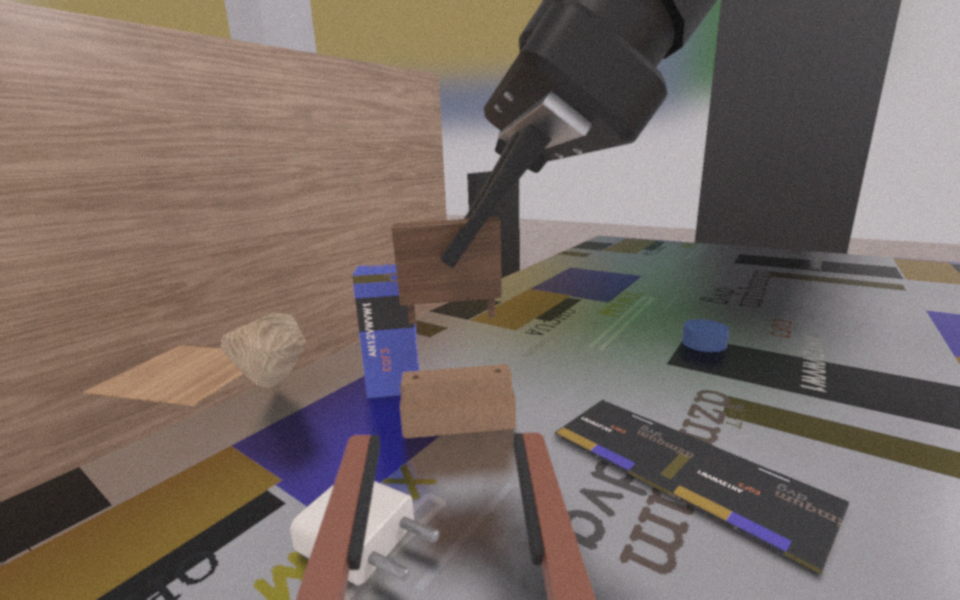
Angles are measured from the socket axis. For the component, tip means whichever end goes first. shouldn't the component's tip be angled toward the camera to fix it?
yes
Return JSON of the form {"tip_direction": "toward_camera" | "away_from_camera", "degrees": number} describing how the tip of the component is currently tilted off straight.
{"tip_direction": "away_from_camera", "degrees": 5.6}
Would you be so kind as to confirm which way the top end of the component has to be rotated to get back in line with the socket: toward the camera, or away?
Away
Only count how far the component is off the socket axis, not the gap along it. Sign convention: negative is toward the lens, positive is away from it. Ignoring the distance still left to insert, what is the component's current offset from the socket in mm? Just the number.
17
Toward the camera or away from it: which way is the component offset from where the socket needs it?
Away
